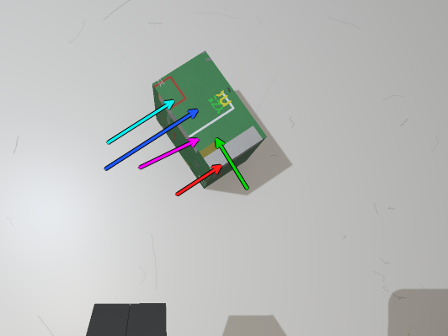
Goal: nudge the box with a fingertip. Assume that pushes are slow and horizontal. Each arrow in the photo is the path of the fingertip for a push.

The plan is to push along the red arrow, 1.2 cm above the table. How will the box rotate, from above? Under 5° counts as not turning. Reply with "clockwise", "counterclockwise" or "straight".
counterclockwise
